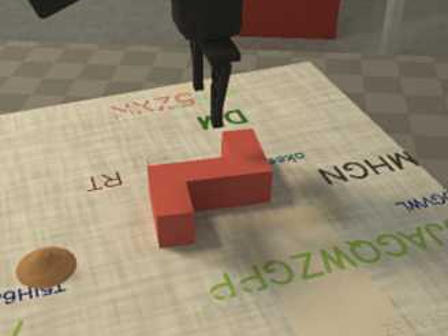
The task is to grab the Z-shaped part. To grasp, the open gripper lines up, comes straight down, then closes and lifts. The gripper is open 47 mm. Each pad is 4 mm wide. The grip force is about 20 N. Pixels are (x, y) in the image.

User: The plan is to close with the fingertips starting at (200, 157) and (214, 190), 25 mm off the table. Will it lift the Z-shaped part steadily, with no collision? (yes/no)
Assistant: yes
